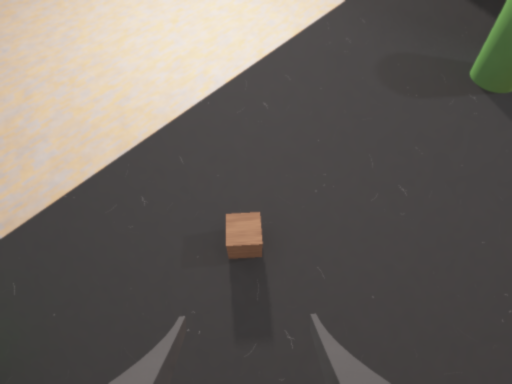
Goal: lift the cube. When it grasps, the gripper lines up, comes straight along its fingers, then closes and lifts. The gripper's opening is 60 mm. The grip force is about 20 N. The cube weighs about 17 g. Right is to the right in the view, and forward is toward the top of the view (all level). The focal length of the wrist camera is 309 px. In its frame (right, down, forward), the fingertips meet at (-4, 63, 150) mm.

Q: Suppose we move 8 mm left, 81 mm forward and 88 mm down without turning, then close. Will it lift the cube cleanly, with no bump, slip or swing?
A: Yes.

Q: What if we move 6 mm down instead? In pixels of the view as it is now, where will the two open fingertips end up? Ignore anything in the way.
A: (188, 325) and (308, 322)

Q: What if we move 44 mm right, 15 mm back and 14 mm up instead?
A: (279, 357) and (421, 354)
